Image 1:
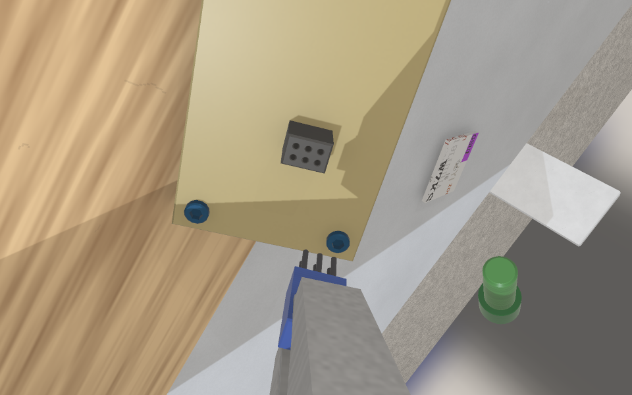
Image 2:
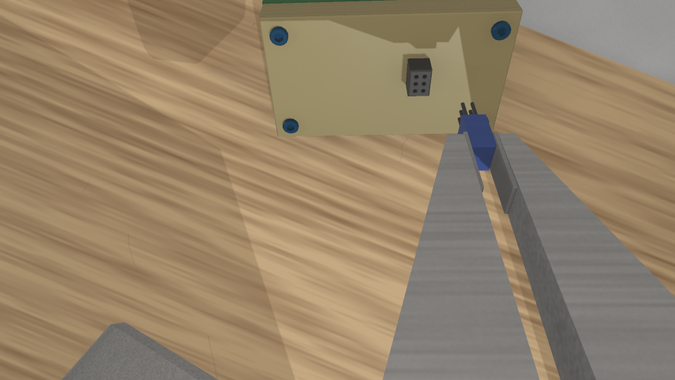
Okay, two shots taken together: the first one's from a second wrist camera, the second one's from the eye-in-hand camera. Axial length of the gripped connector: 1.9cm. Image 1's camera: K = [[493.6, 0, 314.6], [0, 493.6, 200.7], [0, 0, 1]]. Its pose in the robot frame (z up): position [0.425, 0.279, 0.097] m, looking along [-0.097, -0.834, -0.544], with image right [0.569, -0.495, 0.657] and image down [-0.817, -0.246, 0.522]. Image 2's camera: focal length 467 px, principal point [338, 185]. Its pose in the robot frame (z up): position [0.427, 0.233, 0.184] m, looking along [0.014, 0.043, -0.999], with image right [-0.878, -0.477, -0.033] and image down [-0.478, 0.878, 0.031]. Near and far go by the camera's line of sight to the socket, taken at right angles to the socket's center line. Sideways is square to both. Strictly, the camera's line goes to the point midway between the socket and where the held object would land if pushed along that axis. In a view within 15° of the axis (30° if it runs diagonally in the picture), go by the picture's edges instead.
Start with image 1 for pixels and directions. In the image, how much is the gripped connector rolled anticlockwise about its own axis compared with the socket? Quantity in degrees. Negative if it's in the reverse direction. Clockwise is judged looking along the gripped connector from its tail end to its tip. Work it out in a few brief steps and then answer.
Across its tip, its midline runs from [302, 256] to [333, 264]
Matched to the socket, that would run from [302, 257] to [333, 264]
So it's rolled about 1° clockwise
Answer: -1

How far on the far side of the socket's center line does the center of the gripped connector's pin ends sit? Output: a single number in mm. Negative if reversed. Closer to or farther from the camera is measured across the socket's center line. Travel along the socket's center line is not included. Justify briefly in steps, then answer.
Image 1: tip at [317, 260], socket at [306, 154]
Image 2: tip at [465, 111], socket at [419, 84]
Let g be the gap along the axis, d the offset away from image 1's camera, and s the offset to the right in image 1
s ≈ 2.2 mm
In image 1 it looks 18.5 mm out along the axis: 0.43 g + 0.9 d - 0.02 s = 18.5
In image 2 it looks 9.9 mm out along the axis: 0.55 g + 0.01 d - 0.84 s = 9.9
Solving: g = 21.2 mm, d = 10.5 mm
Answer: 10.5

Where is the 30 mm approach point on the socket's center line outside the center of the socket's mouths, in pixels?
[304, 241]

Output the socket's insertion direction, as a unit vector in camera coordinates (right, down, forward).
[0.00, -0.51, 0.86]

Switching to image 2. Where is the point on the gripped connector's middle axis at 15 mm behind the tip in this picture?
[477, 149]

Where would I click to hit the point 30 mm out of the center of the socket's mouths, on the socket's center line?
[432, 145]

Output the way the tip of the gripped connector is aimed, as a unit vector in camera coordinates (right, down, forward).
[-0.01, -0.74, 0.68]

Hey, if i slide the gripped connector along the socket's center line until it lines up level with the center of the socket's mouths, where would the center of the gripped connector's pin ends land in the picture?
[452, 70]

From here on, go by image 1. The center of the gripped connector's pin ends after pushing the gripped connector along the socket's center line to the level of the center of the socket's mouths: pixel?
[317, 199]
